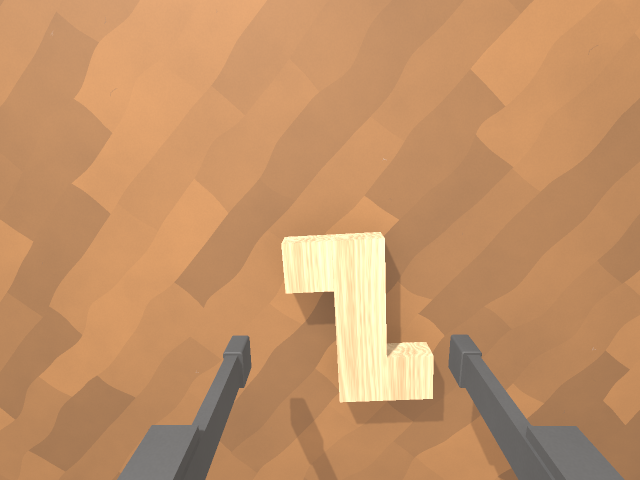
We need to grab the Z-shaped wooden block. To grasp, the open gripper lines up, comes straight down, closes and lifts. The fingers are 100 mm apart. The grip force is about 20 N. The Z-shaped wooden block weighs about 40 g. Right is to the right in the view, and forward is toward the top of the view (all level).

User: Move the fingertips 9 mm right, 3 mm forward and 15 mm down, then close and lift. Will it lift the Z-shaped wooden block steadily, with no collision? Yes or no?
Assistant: No
